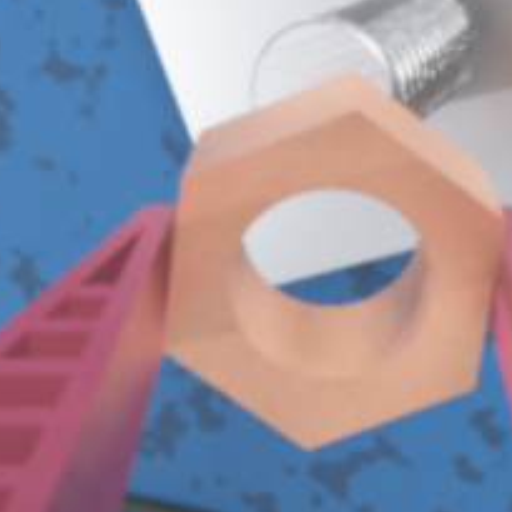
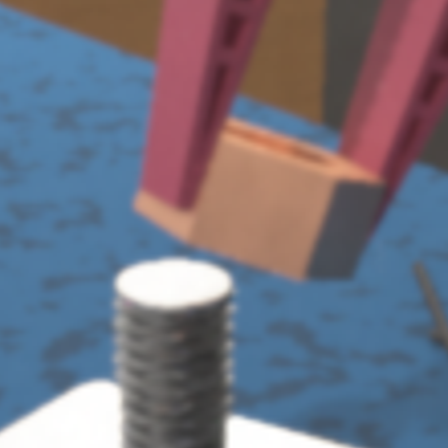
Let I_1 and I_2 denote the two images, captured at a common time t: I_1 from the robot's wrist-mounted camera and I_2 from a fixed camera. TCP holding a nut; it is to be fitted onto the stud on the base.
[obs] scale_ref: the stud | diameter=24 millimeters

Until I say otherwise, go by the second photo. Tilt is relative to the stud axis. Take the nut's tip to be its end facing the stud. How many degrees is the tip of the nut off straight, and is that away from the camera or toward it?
10.9°, toward the camera
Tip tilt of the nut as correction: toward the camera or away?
As correction, the tip should be tilted 10.9° away from the camera.
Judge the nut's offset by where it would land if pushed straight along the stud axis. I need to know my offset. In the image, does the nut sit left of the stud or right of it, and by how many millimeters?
Right of it, 13.3 mm
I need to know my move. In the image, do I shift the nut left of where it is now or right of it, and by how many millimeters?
Left of it, 13.3 mm
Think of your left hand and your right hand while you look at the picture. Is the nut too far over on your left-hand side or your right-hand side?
It's too far over on the right-hand side.
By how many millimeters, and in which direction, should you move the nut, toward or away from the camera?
8.7 mm away from the camera
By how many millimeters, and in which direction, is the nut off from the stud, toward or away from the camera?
8.7 mm toward the camera
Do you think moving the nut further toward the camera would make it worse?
Yes
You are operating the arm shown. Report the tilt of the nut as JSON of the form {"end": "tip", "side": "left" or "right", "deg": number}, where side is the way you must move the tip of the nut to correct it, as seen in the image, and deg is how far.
{"end": "tip", "side": "right", "deg": 18.1}
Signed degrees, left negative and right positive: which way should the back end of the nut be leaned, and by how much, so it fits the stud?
-18.1°
